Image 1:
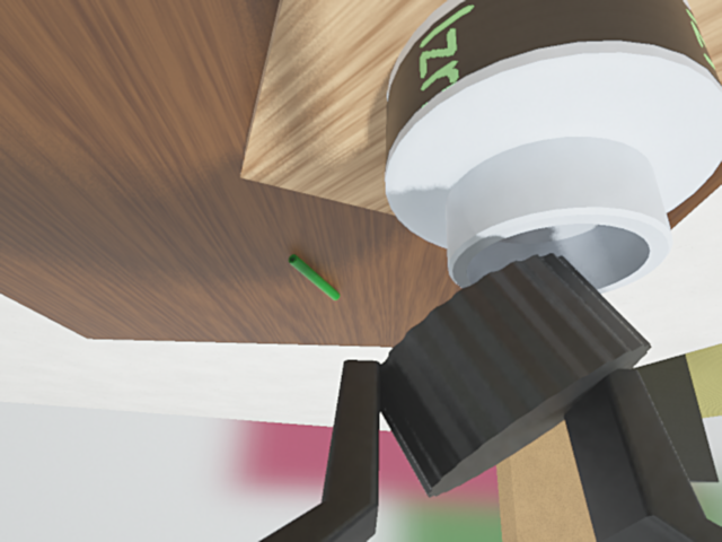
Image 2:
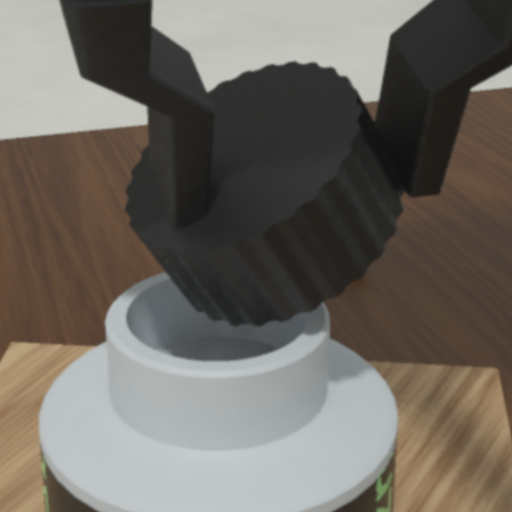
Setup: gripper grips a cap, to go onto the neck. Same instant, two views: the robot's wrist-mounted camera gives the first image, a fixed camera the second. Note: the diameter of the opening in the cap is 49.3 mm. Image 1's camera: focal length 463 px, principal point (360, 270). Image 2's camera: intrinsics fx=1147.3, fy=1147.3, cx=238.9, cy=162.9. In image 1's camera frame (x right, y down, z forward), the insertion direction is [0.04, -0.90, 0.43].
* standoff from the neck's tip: 14.7 mm
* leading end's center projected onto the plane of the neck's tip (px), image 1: (467, 279)
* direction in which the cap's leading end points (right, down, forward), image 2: [0.45, 0.68, 0.58]
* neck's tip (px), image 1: (552, 267)

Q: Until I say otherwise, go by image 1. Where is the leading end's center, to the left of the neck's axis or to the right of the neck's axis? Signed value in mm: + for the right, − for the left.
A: -19.9

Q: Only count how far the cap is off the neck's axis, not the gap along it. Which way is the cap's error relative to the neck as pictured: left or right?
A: Left

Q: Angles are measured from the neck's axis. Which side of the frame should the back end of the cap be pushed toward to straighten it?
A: Left
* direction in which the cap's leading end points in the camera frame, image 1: [-0.47, -0.71, 0.52]
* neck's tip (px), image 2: (217, 313)
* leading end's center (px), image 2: (287, 225)
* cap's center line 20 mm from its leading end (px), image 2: (247, 163)
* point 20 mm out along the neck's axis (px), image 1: (565, 351)

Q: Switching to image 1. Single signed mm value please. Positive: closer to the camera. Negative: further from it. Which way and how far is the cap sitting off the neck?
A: -2.4

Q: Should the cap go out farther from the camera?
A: No
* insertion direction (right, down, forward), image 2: [0.00, 0.93, 0.37]
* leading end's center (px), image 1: (471, 336)
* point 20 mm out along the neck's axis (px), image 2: (216, 228)
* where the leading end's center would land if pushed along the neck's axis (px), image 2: (286, 285)

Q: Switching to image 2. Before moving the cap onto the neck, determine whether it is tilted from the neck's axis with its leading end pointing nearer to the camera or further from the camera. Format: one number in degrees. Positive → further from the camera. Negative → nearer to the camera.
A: 19

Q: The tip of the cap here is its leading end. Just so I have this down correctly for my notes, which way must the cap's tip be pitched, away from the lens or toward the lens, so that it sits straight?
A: Toward
